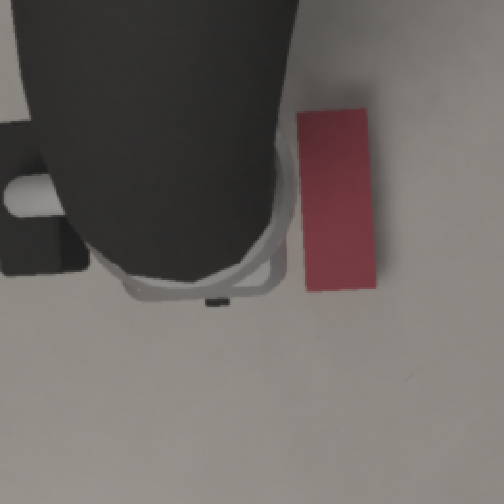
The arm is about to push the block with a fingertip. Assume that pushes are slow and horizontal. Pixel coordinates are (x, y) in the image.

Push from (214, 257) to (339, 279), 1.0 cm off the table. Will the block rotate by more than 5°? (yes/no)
yes
